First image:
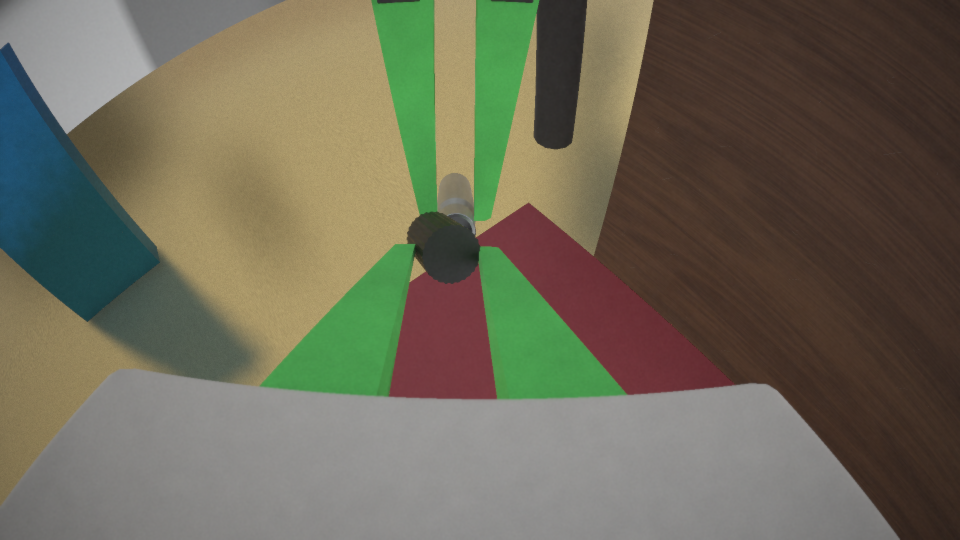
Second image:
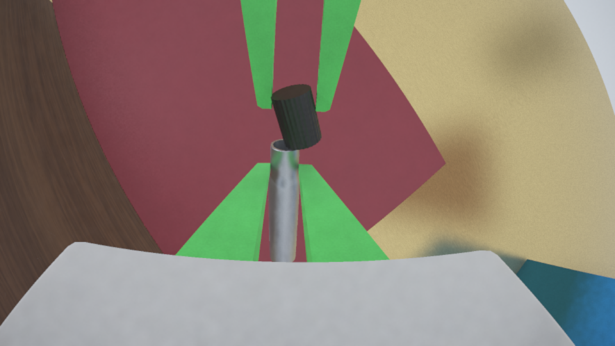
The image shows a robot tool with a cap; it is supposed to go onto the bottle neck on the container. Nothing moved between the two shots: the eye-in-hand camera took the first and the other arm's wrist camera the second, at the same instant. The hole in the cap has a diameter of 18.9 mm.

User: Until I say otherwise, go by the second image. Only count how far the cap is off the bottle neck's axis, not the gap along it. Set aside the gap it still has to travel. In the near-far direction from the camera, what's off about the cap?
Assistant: It's too far from the camera.
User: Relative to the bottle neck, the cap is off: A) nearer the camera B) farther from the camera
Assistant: B
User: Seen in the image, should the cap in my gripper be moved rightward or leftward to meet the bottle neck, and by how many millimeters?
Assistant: Leftward, 11 mm
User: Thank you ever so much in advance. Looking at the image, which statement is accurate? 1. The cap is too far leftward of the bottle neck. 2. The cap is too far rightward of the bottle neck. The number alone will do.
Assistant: 2
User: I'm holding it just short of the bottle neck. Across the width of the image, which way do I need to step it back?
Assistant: To the left.
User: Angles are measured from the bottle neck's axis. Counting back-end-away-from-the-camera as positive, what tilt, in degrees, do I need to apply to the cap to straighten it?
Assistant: 6 degrees
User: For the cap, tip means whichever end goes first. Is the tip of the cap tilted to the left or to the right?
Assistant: The tip is tilted to the right.
